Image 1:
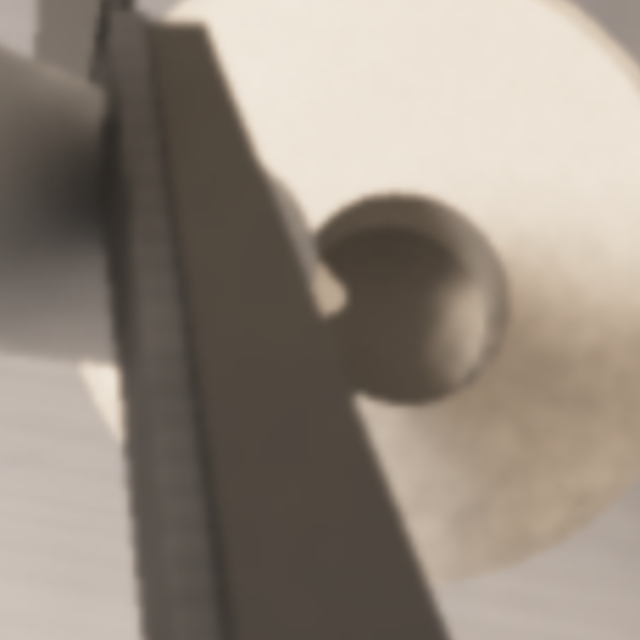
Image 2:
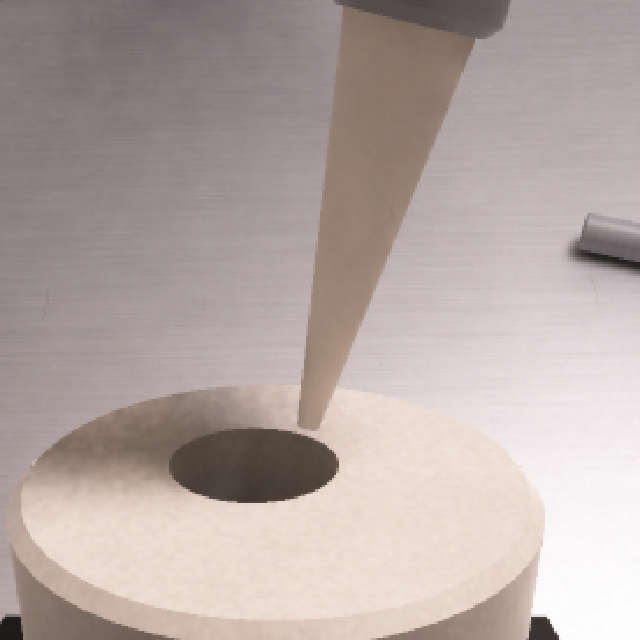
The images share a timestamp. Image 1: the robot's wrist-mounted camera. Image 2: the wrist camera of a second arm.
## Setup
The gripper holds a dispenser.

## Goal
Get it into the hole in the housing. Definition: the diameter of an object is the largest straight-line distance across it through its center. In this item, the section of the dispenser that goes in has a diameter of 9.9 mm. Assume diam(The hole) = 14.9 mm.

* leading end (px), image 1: (330, 296)
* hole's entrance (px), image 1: (400, 297)
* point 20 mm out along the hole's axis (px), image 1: (408, 280)
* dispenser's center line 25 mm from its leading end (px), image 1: (238, 271)
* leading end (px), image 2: (308, 425)
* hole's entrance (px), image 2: (253, 462)
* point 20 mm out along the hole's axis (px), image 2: (250, 231)
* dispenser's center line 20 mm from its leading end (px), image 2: (366, 192)
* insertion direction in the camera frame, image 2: [0.00, 0.86, 0.51]
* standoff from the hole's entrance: 3 mm
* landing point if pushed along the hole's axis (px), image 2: (307, 458)
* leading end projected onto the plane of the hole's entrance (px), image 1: (330, 299)
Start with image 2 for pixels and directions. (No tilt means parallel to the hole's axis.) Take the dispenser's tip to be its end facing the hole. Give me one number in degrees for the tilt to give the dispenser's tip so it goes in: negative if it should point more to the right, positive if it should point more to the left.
-12°
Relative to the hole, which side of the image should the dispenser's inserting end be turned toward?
Right
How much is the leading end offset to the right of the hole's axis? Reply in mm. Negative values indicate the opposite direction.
5
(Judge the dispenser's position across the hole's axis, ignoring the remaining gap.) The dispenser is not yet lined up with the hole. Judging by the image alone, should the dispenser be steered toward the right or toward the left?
Toward the left
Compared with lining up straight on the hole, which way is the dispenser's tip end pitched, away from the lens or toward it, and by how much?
Toward the lens, 2°
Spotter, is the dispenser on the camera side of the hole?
No
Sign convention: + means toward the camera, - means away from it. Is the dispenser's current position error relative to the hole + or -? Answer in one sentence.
The error is -.
